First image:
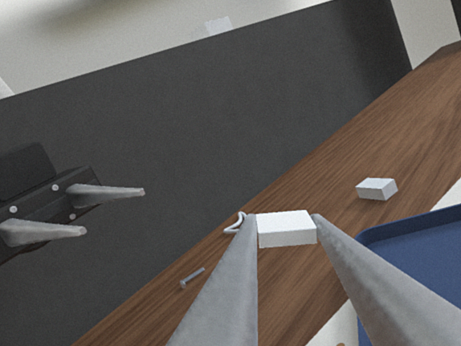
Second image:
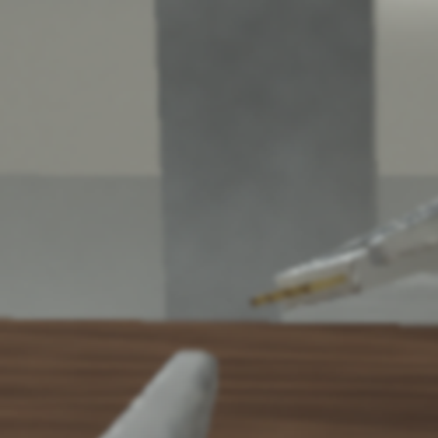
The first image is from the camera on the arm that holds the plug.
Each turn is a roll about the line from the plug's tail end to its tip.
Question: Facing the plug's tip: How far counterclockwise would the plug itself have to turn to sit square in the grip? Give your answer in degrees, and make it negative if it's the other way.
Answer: +4

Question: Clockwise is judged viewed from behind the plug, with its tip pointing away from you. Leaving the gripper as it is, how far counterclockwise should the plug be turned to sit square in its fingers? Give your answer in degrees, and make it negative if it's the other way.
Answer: -4

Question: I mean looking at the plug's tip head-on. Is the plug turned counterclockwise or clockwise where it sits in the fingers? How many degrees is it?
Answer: Clockwise, 4°
